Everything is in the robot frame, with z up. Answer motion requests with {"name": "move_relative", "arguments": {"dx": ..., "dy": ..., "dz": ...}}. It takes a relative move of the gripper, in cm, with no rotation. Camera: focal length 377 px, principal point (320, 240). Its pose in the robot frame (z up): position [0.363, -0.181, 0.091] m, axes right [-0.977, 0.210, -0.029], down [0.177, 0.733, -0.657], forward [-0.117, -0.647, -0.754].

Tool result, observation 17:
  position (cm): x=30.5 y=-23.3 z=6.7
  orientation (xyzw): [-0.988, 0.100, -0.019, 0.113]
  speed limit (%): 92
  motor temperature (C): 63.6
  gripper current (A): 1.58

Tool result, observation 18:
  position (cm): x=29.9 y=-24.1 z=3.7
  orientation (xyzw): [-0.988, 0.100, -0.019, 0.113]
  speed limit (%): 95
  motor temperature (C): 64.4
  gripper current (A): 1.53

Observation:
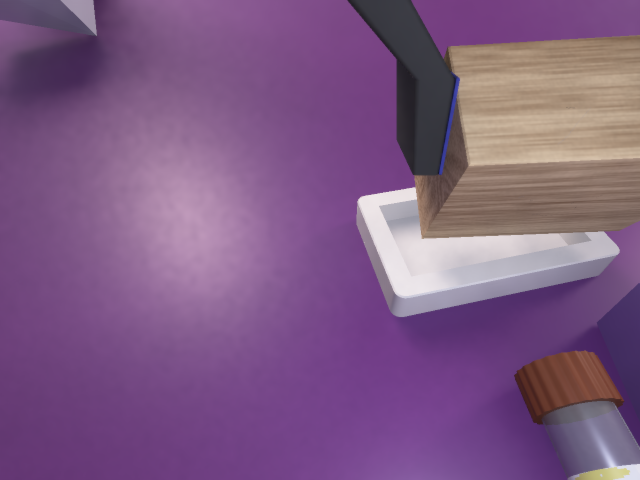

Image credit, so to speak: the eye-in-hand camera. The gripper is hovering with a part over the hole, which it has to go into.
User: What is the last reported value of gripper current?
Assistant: 1.53 A
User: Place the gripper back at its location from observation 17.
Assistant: {"name": "move_relative", "arguments": {"dx": 0.6, "dy": 0.8, "dz": 3.0}}
